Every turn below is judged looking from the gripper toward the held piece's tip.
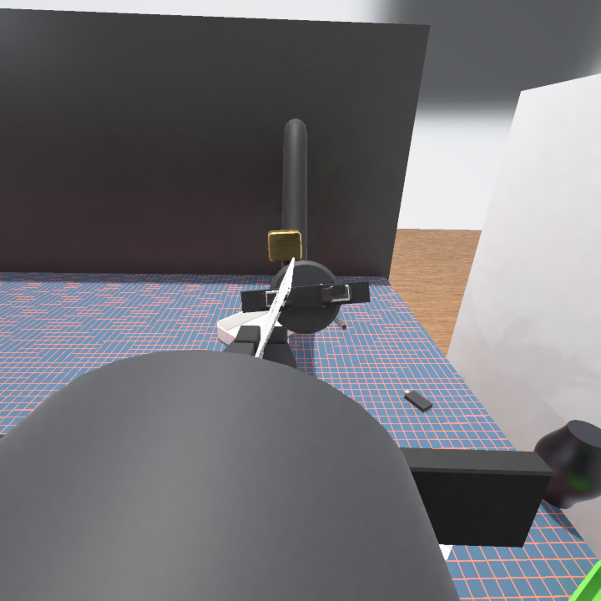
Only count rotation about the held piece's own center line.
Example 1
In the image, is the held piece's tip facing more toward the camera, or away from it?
away
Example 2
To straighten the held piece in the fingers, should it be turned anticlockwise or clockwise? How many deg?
23° anticlockwise
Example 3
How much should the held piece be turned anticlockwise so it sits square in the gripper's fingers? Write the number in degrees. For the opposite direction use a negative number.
23
